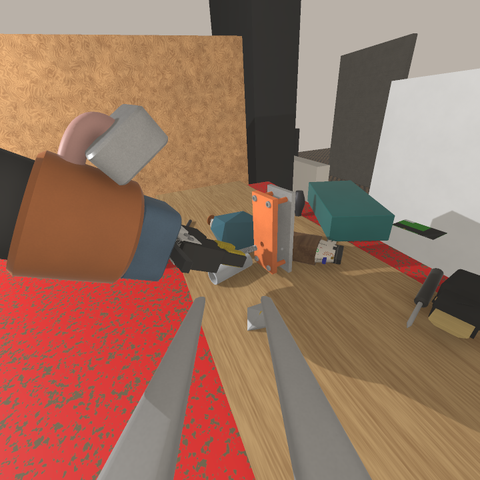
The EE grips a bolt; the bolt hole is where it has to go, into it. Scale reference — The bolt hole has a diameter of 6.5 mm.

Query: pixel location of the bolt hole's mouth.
(262, 244)

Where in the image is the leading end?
(255, 247)

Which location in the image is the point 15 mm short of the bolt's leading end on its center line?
(242, 251)

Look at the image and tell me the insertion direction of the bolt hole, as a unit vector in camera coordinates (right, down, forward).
[0.86, -0.29, 0.41]

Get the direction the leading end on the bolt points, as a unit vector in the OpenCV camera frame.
[0.91, -0.25, 0.33]

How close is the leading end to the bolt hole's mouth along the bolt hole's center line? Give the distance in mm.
11 mm

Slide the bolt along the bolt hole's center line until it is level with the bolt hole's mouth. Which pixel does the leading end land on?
(264, 244)

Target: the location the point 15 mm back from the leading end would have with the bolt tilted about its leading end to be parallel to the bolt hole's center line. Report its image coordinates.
(243, 252)

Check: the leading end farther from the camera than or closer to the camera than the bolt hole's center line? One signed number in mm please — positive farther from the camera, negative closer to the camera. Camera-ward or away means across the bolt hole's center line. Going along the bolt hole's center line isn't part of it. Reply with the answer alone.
-4

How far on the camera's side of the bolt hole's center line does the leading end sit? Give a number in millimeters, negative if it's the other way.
+4

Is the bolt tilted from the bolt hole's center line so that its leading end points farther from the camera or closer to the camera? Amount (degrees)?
Unclear from this view: probably between 9° closer and 24° farther. A closer look or another angle would help.

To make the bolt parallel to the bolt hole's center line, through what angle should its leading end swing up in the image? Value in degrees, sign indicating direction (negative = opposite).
+3
